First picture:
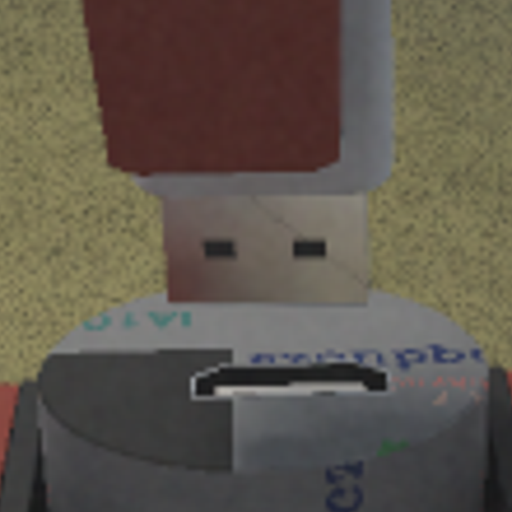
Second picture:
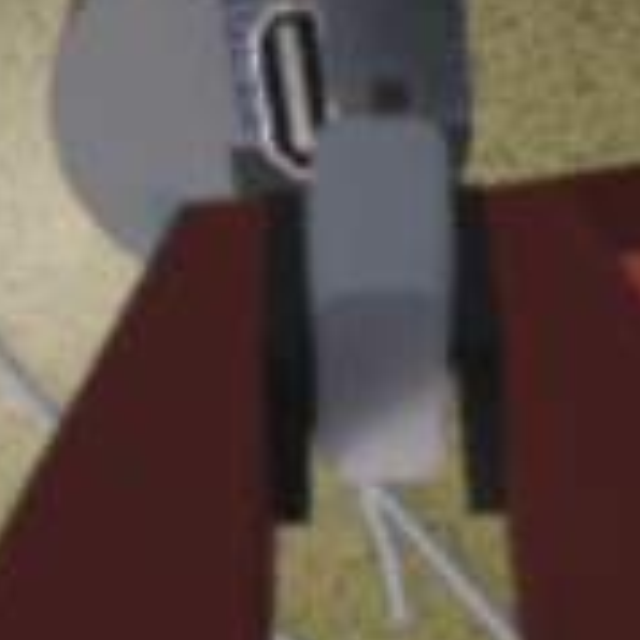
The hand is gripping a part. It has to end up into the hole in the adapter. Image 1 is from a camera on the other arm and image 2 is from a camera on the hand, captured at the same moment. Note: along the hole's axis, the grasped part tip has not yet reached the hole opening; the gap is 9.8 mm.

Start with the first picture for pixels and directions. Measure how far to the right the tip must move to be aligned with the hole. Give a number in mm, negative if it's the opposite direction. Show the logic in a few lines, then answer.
Tip at (270, 293), hole at (290, 379)
Gap along the axis ≈ 9.8 mm
Pushed straight in, it lands at (274, 418)
Its miss has a component of 17.4 px to the left
Scale that way ≈ 13.41 px/mm
Offset = 17.4 / 13.41 = 1.3 mm
Answer: 1.3
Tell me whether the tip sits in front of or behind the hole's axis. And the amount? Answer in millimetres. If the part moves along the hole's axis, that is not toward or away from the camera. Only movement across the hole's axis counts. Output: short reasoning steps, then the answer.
The first picture: tip at (270, 293), hole at (290, 379)
The second picture: tip at (376, 157), hole at (294, 92)
Let g be the gap along the axis, d the offset away from the first picture's camera, and s the offset to the right in the first picture
s ≈ -1.3 mm
In the first picture it looks 6.1 mm out along the axis: 0.9 g + 0.43 d = 6.1
In the second picture it looks 6.7 mm across the axis (right is positive): -0.98 d - 0.19 s = 6.7
Solving: g = 9.9 mm, d = -6.6 mm
Answer: In front, 6.6 mm
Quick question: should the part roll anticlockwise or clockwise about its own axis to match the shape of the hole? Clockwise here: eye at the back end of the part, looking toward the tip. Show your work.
Across its tip, its midline runs from (173, 293) to (369, 293)
Matched to the hole, that would run from (172, 298) to (369, 288)
So it's rolled about 7° clockwise
Answer: Anticlockwise
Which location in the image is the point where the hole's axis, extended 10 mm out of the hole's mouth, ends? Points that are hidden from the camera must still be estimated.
(287, 256)
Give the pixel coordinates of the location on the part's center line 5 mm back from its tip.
(267, 227)
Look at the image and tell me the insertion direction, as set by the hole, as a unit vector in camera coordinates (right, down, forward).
[0.03, 0.89, 0.44]
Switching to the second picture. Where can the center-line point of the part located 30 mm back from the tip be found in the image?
(381, 382)
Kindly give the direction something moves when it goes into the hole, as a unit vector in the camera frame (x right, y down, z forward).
[-0.01, -0.53, 0.84]
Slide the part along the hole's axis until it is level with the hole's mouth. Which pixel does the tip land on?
(376, 99)
